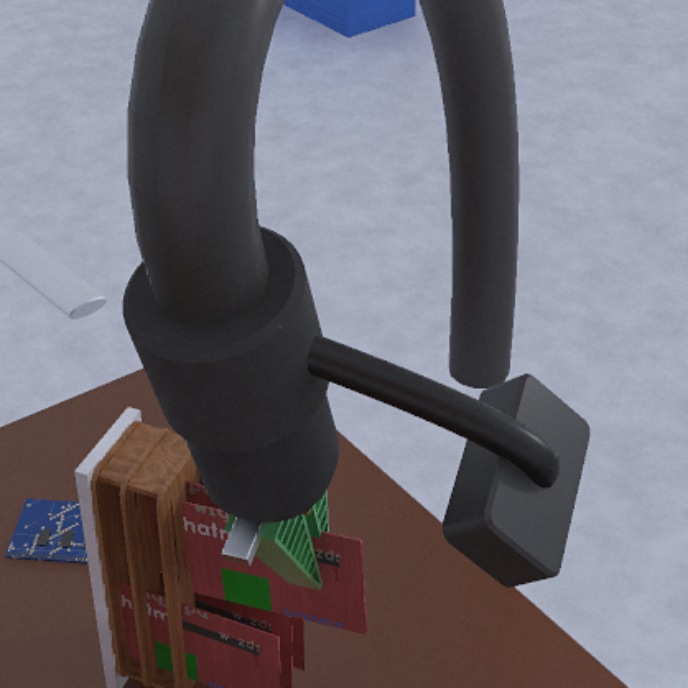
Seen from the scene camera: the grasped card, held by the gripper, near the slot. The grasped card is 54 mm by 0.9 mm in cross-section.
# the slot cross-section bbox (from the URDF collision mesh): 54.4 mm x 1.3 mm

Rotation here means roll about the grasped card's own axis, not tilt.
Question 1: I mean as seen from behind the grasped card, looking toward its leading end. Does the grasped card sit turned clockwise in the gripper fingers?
yes
